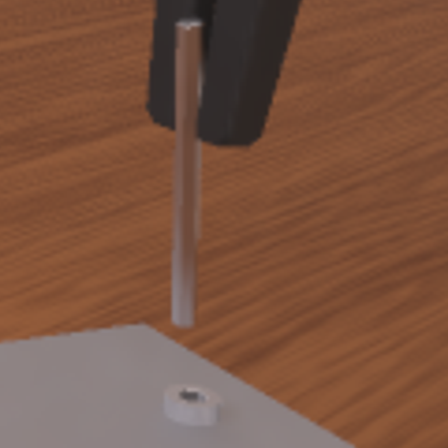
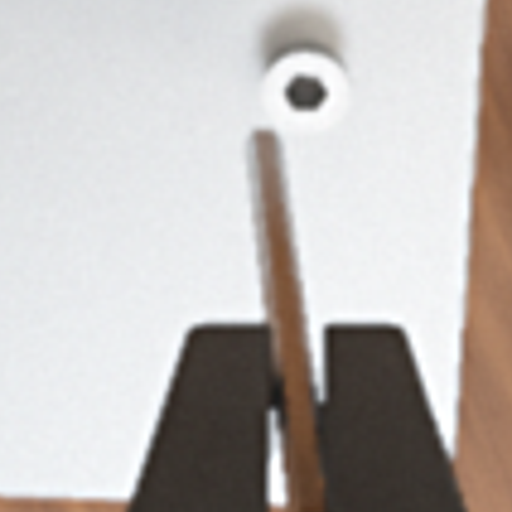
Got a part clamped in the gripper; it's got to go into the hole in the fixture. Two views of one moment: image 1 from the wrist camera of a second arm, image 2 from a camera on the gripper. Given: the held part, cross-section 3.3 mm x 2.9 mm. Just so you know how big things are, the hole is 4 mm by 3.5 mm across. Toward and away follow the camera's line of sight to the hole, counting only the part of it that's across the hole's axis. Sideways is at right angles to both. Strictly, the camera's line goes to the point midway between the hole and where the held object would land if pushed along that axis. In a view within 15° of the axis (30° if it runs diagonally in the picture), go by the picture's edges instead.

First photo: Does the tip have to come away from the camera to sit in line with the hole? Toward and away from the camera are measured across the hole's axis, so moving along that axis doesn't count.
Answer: No
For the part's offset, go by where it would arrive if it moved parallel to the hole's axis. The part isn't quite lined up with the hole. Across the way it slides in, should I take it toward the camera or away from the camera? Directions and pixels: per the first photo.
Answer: toward
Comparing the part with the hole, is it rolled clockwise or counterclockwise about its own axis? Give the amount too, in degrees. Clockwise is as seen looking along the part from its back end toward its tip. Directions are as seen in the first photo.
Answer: Hard to tell from this view: probably between 19° clockwise and 12° counterclockwise. A closer look or another angle would help.
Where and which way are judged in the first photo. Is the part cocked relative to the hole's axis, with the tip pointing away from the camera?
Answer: Yes
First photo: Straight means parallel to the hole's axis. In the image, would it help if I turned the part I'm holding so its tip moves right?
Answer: No
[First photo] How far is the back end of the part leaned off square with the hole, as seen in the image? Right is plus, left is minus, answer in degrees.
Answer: -4°
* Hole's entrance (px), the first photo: (193, 395)
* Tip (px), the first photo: (183, 322)
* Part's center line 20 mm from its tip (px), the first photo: (186, 191)
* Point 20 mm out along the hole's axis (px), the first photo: (209, 257)
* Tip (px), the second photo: (263, 140)
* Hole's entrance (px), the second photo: (305, 93)
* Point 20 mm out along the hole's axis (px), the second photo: (305, 202)
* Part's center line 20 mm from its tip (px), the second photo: (283, 299)
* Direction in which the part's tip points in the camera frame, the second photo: [-0.09, -0.49, 0.87]
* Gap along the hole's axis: 9.4 mm
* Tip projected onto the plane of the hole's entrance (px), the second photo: (264, 92)
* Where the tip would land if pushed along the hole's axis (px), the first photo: (176, 385)
